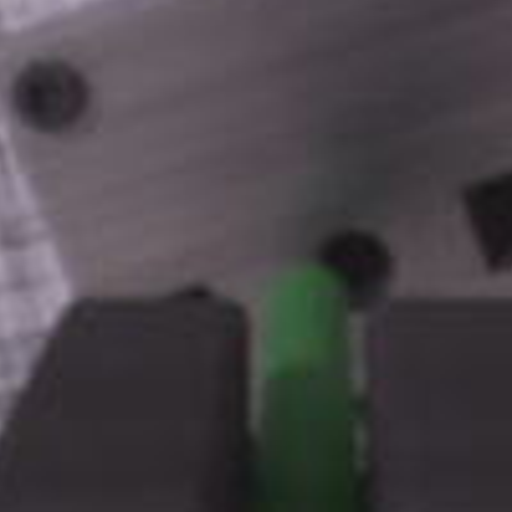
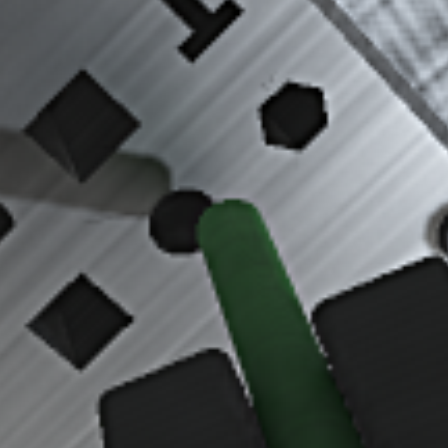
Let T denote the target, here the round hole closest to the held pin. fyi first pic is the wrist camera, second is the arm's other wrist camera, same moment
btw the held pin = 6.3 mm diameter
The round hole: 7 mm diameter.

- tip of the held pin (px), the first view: [307, 303]
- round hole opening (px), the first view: [353, 271]
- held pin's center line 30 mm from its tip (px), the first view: [307, 489]
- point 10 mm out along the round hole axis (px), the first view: [346, 314]
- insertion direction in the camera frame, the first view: [0.09, -0.16, 0.98]
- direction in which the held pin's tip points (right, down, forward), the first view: [0.00, -0.16, 0.99]
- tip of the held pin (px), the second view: [230, 230]
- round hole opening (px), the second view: [184, 222]
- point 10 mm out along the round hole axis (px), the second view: [208, 264]
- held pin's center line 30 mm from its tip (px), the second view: [296, 401]
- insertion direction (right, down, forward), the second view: [-0.13, -0.48, 0.87]
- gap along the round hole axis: 6.7 mm
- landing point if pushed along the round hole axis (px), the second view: [213, 204]
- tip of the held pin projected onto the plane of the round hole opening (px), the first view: [314, 275]
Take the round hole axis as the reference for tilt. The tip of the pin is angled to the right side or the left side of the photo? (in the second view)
It is angled to the right side.
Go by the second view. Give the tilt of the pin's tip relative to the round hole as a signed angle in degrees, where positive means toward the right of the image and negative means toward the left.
+4.8°
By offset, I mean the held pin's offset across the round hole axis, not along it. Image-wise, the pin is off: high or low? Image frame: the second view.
High
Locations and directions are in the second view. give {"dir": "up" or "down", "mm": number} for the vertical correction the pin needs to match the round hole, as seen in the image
{"dir": "down", "mm": 1.8}
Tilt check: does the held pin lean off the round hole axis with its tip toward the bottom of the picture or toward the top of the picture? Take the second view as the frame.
up
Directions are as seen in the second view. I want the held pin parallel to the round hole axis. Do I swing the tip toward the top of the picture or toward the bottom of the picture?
down
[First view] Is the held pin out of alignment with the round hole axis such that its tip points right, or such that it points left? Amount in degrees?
left, 5.2°
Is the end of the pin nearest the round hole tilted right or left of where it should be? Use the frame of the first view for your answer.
left
